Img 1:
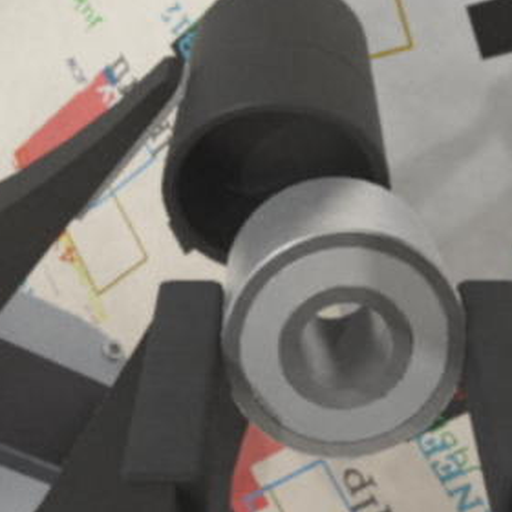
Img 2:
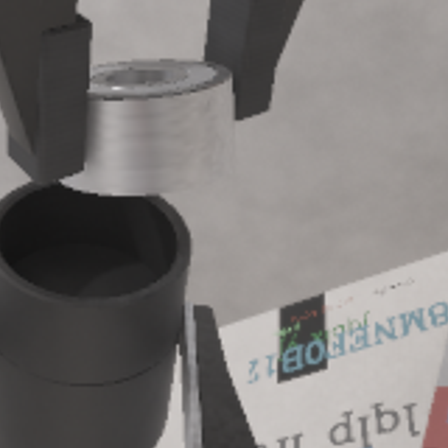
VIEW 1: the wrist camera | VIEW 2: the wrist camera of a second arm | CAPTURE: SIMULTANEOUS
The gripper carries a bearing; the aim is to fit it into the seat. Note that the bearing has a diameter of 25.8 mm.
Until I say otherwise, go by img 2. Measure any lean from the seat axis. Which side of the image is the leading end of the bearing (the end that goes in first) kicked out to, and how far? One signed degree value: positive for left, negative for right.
-9.3°
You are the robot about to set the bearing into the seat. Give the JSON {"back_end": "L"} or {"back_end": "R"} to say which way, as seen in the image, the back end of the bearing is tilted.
{"back_end": "L"}
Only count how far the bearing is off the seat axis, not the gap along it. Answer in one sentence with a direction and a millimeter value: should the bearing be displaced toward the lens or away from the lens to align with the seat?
It should be displaced 2 mm toward the lens.
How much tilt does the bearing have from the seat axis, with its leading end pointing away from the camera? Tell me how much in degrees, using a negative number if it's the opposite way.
-16.8
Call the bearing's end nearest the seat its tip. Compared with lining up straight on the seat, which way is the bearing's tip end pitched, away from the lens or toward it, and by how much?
Toward the lens, 16.8°
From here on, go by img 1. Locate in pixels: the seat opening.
(276, 195)
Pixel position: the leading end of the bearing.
(333, 279)
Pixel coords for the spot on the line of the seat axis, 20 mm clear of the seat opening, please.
(272, 328)
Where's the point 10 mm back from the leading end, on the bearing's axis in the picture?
(342, 330)
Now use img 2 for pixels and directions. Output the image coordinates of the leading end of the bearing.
(145, 165)
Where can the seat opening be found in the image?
(88, 231)
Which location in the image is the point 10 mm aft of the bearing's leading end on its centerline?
(140, 96)
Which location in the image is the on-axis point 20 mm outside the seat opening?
(97, 114)
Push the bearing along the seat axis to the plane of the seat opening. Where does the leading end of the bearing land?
(138, 227)
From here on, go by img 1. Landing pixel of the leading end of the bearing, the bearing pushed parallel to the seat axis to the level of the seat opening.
(329, 212)
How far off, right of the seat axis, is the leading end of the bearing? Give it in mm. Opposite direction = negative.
7
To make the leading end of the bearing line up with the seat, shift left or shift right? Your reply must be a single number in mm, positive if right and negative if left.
-7
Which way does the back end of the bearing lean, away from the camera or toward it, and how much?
Toward the camera, 18.9 degrees.
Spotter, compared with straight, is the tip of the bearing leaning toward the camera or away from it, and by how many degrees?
Away from the camera, 18.9°
